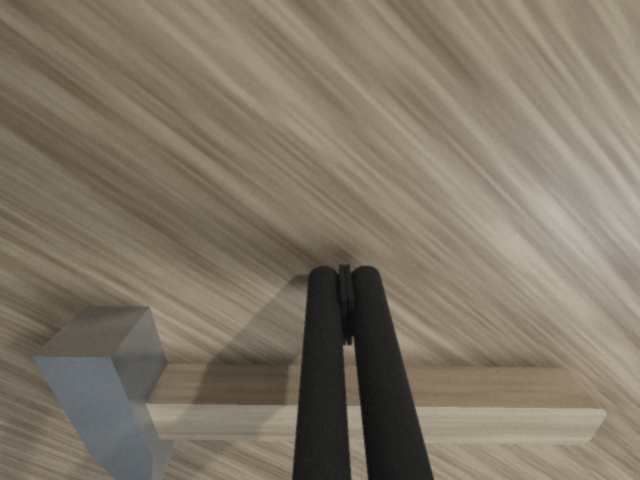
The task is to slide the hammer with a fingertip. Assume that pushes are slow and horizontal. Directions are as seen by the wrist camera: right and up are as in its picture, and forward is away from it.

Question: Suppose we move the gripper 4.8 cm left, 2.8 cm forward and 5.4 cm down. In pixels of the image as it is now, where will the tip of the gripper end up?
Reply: (223, 405)

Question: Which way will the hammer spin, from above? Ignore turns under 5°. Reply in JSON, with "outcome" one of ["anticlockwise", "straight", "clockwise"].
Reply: {"outcome": "clockwise"}
